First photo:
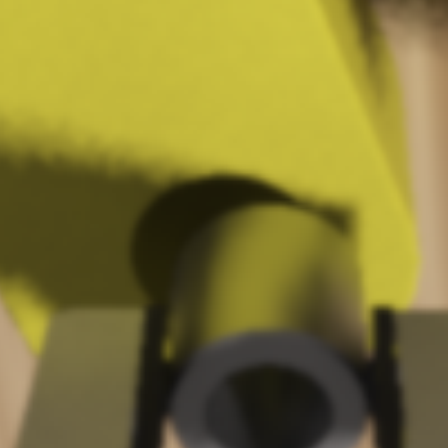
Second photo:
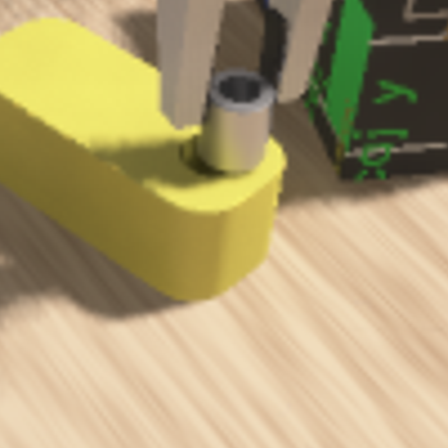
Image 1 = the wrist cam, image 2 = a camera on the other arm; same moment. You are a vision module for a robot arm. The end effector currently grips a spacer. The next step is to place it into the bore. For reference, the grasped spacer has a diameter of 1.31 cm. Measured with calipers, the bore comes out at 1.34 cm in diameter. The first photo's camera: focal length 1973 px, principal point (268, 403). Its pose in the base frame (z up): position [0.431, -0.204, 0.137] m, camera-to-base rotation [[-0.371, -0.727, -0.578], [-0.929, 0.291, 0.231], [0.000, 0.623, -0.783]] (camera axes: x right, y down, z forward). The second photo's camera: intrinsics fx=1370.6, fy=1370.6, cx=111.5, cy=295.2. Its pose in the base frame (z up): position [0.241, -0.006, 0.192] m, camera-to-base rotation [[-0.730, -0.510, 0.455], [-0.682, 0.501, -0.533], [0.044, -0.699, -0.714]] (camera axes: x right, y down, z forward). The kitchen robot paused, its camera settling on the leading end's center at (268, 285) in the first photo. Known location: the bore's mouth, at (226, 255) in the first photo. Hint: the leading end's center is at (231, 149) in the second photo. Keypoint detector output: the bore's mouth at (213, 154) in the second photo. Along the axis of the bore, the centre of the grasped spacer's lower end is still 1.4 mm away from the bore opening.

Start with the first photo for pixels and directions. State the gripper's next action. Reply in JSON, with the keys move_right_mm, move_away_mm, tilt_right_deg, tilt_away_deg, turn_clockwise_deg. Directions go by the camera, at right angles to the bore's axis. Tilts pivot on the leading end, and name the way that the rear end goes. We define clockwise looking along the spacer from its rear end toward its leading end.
{"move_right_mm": -3.0, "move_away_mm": -1.5, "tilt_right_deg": 0, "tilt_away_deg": 0, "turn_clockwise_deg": 0}
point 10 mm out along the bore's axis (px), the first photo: (223, 341)
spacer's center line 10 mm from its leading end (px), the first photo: (268, 374)
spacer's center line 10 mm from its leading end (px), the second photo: (237, 108)
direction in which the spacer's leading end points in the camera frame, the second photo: [-0.04, 0.70, 0.71]
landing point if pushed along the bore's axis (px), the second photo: (231, 155)
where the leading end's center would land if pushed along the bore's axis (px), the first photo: (268, 273)
